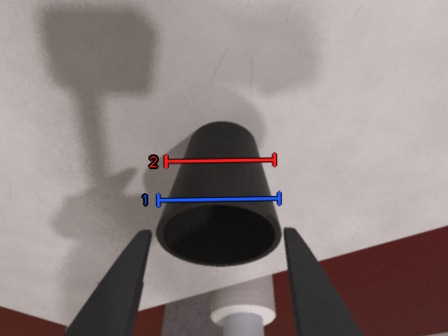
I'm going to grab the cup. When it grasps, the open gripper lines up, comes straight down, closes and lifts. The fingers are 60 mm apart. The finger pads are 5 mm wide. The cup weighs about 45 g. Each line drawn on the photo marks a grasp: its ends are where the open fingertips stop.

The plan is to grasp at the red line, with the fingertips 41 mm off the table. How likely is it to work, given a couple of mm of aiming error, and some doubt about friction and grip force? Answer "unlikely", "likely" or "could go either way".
unlikely
